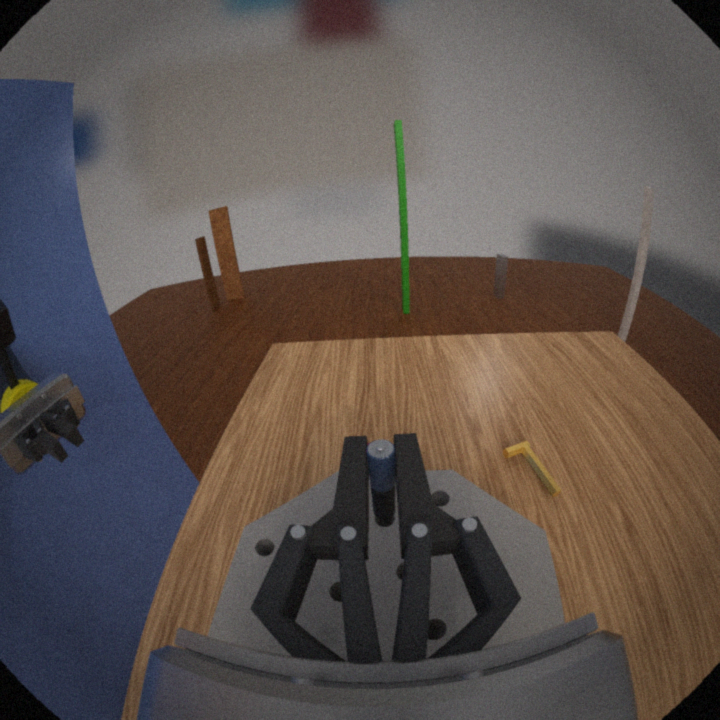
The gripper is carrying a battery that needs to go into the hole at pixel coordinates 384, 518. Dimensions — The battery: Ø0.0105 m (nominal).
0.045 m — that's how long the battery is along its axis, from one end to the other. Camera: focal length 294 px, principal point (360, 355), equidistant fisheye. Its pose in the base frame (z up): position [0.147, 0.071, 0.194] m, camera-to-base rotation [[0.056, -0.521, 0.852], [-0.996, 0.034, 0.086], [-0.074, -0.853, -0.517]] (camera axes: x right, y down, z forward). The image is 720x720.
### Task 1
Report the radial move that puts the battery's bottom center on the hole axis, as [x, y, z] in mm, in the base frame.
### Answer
[14.6, 0.5, 0.0]
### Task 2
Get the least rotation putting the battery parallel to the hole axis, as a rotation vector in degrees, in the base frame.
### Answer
[1, -4, 0]
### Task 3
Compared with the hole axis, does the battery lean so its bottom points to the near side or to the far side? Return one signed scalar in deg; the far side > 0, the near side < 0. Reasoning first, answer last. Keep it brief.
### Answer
Bottom at (384, 511)
30 mm back along its center line: (382, 472)
If it were straight, that would be at (383, 476)
The difference has a component of 4.1 px to the far side
At about 2.0 px/mm, that's 4.1 / 2.0 = 2.0 mm
Its back end leans asin(2.0 / 30) = 4° that way, so its bottom points to the near side
So: -4
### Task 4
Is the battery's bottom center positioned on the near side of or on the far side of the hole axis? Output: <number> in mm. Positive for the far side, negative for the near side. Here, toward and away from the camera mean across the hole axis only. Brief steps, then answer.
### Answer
Bottom at (384, 511), hole at (384, 518)
Gap along the axis ≈ 36.6 mm
Pushed straight in, it lands at (385, 539)
Its miss has a component of 21.6 px to the near side
Scale that way ≈ 1.47 px/mm
Offset = 21.6 / 1.47 = 14.7 mm
So: -14.7
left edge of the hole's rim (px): (374, 518)
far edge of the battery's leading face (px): (384, 502)
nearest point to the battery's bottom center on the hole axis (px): (383, 486)
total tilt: 4°
